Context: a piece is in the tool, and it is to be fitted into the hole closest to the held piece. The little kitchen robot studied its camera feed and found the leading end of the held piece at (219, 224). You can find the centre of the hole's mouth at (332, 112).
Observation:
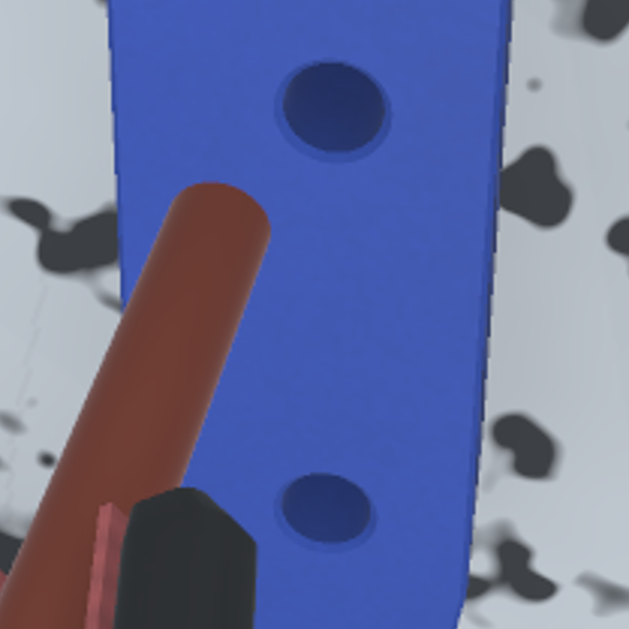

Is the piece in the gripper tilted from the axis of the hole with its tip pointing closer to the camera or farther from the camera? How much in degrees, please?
7.0° closer
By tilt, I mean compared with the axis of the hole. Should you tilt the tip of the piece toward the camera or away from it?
away
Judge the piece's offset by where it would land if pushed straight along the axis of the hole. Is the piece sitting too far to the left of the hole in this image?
Yes
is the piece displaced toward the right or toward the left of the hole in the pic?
toward the left
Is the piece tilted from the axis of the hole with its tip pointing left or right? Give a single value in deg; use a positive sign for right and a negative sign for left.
2.3
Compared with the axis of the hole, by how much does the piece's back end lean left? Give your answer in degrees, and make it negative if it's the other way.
2.3
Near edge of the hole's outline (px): (346, 69)
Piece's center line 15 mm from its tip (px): (138, 426)
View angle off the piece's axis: 41.5°
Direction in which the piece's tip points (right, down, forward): [0.21, -0.58, 0.78]
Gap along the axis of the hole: 13.1 mm
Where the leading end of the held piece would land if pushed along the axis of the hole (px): (260, 103)
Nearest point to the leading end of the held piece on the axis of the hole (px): (299, 235)
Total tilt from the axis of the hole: 7.3°
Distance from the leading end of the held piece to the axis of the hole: 4.2 mm
